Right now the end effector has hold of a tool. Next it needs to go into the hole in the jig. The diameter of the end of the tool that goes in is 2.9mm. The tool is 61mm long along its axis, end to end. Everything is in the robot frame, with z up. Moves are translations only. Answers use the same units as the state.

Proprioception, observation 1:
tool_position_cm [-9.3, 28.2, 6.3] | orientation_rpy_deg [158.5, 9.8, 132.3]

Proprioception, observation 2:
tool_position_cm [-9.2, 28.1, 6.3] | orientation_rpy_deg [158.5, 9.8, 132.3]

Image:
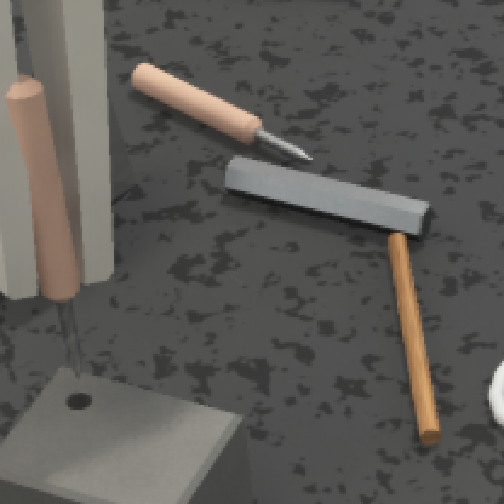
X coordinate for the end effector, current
-9.2

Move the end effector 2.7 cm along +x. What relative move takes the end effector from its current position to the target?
[2.7, 0.0, 0.0]
